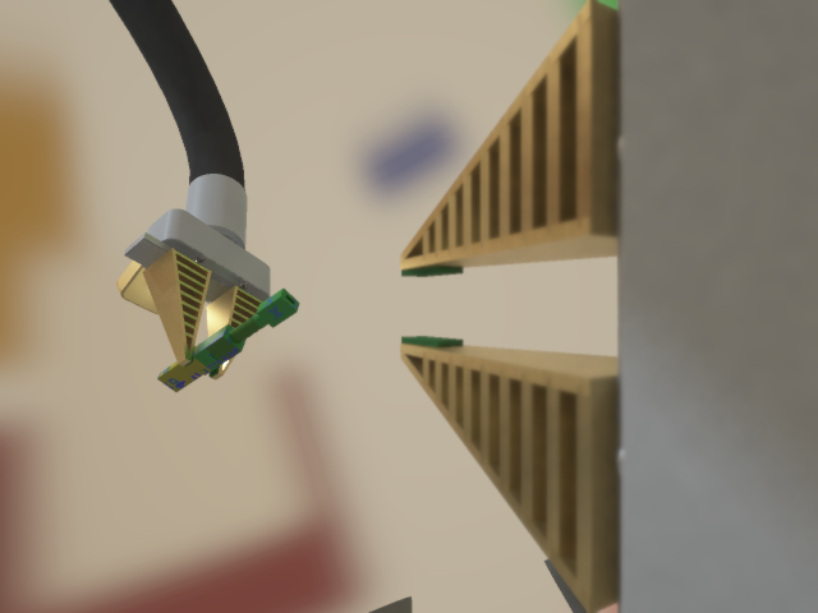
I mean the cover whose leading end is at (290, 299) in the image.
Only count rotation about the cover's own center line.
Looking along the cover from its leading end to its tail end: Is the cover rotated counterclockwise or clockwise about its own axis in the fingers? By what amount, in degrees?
Clockwise, 17 degrees
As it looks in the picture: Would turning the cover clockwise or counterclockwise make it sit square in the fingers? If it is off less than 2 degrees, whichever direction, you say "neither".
Counterclockwise
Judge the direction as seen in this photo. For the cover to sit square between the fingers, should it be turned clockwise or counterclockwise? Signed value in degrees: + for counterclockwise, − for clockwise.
17
